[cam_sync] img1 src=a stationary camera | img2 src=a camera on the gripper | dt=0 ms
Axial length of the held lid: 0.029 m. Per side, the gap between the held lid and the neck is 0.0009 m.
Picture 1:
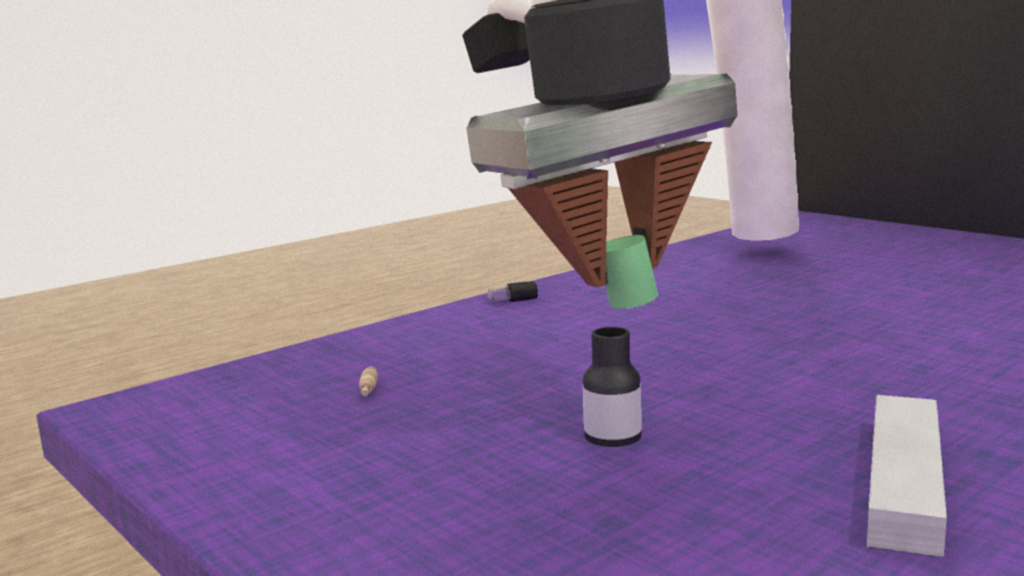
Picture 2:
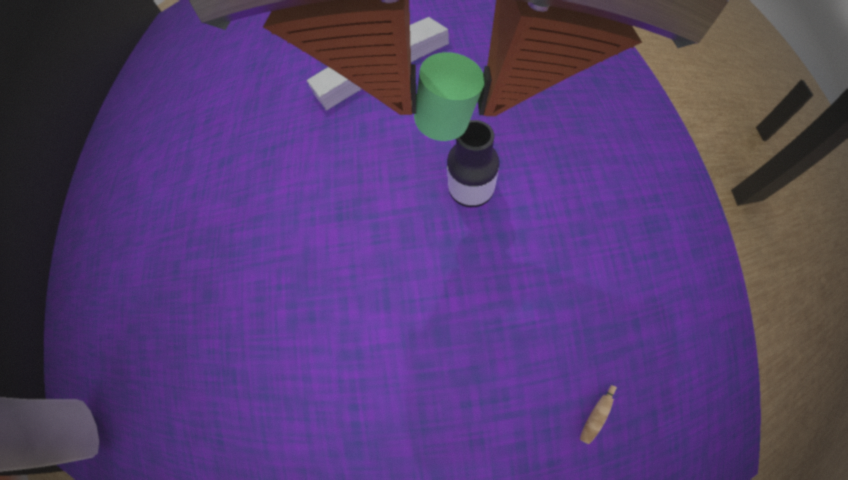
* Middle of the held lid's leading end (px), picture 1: (634, 299)
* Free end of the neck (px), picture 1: (610, 332)
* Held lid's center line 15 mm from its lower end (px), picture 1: (627, 271)
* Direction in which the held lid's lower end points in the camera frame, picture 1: [0.26, 0.93, 0.26]
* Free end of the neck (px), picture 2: (475, 134)
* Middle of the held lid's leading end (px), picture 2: (441, 118)
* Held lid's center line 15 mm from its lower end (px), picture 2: (446, 97)
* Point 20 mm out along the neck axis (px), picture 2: (476, 106)
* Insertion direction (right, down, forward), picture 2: [0.09, 0.32, 0.94]
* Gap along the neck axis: 13.1 mm
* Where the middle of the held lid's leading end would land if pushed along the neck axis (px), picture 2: (442, 135)
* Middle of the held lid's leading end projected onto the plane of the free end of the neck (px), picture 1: (634, 325)
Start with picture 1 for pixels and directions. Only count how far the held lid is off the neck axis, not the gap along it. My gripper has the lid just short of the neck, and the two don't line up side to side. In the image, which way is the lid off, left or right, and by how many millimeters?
Right, 11.7 mm
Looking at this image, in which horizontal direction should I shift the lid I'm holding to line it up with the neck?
To the left.
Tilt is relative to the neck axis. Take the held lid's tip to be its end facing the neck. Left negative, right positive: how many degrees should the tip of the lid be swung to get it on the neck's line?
-12°
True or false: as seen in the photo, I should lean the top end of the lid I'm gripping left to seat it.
False
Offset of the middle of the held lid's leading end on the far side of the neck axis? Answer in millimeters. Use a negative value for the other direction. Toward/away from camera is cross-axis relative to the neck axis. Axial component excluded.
10.0
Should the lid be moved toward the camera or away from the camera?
toward the camera
